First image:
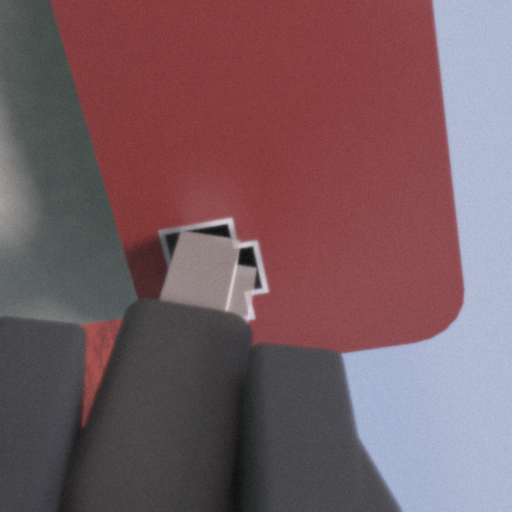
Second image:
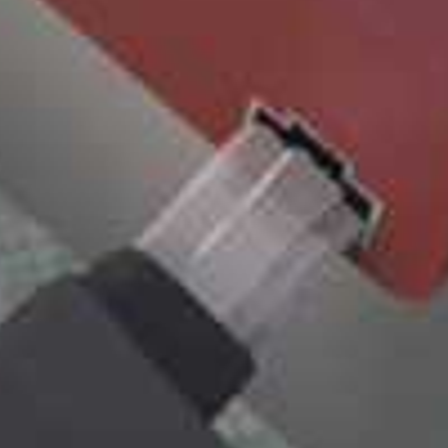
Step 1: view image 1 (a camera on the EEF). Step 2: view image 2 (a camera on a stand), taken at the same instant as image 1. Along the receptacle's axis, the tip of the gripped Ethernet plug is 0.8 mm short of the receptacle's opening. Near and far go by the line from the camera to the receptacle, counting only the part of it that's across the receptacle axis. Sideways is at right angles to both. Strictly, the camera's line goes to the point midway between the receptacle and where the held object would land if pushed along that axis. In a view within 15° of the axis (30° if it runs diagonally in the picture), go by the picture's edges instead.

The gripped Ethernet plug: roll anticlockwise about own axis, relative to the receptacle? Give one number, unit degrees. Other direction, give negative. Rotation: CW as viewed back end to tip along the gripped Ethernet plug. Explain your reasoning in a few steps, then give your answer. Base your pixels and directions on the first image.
Across its tip, its midline runs from [167, 271] to [244, 283]
Matched to the receptacle, that would run from [168, 281] to [243, 273]
So it's rolled about 18° clockwise
So: -18
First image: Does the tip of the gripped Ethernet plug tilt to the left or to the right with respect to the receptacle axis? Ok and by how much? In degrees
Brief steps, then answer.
Tip at [206, 277]
30 mm back along its center line: [158, 467]
If it were straight, that would be at [189, 455]
The difference has a component of 30.8 px to the left
At about 11.64 px/mm, that's 30.8 / 11.64 = 2.6 mm
Its back end leans asin(2.6 / 30) = 5° that way, so its tip points to the right
So: Right, 5°
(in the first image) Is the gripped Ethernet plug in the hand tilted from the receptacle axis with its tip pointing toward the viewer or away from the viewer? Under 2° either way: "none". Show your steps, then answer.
If it were straight, the gripped Ethernet plug would be seen about 31° from end-on
It's seen about 35° from end-on
Its back end leans 35 - 31 = 4° away from the viewer, so its tip points toward the viewer
So: Toward
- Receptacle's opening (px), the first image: [207, 275]
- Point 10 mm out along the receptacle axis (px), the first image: [203, 323]
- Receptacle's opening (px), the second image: [310, 172]
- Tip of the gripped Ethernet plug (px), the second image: [301, 177]
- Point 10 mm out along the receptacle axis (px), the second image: [226, 253]
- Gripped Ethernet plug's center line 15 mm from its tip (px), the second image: [179, 311]
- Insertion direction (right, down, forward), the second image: [0.70, -0.63, 0.33]
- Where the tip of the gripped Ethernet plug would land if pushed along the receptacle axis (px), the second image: [307, 170]
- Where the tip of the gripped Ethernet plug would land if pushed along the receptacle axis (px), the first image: [206, 273]
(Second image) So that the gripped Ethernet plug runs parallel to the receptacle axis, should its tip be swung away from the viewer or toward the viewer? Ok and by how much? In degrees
Away, 5°
